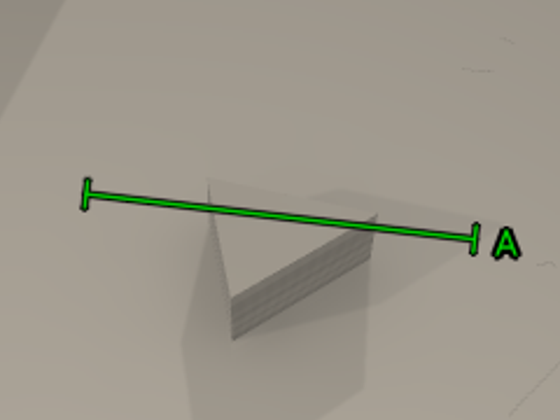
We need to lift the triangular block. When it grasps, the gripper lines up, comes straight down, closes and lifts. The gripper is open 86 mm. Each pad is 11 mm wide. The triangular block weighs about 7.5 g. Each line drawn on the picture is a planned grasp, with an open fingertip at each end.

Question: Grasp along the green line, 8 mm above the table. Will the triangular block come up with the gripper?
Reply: Yes.
